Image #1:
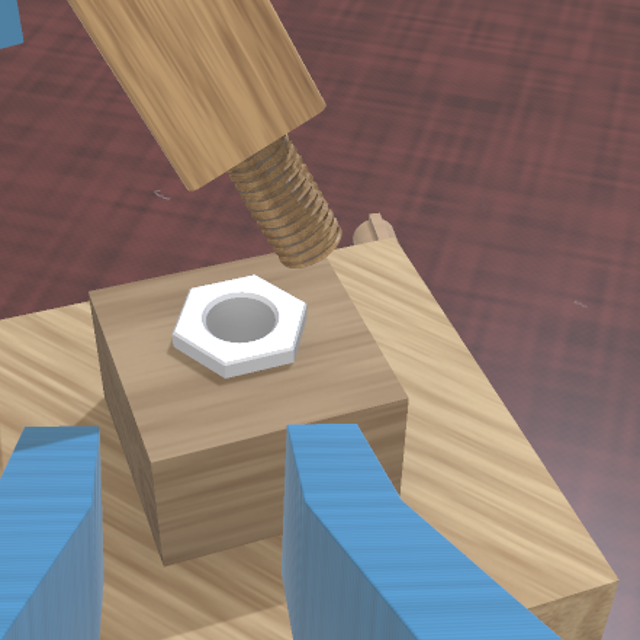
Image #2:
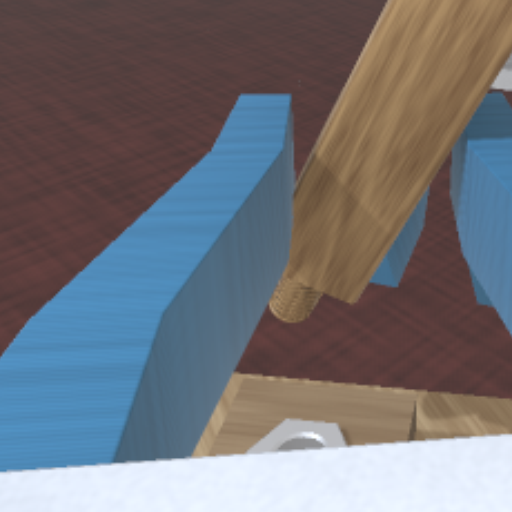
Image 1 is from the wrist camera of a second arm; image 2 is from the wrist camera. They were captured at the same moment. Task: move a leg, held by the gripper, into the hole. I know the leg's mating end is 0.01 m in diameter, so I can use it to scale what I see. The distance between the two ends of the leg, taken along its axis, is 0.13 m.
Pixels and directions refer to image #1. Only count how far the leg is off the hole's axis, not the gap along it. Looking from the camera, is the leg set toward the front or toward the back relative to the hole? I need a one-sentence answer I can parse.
It is set toward the front.

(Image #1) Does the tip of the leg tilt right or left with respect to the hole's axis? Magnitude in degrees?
right, 27°

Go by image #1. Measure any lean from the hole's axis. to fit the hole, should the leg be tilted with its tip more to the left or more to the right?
left

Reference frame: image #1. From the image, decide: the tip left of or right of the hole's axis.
right

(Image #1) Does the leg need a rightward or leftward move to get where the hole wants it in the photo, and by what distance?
Leftward, 10.9 mm

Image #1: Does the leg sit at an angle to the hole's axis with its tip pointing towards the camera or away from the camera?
towards
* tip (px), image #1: [312, 247]
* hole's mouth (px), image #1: [240, 316]
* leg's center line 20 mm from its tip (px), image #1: [243, 130]
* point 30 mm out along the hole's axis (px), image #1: [233, 160]
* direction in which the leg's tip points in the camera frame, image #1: [0.42, 0.68, 0.60]
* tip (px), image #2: [290, 303]
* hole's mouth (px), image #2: [299, 455]
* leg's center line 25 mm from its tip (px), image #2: [328, 235]
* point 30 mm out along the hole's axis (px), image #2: [295, 341]
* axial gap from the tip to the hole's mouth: 25.2 mm
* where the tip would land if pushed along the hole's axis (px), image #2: [294, 393]
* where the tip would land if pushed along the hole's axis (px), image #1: [310, 377]
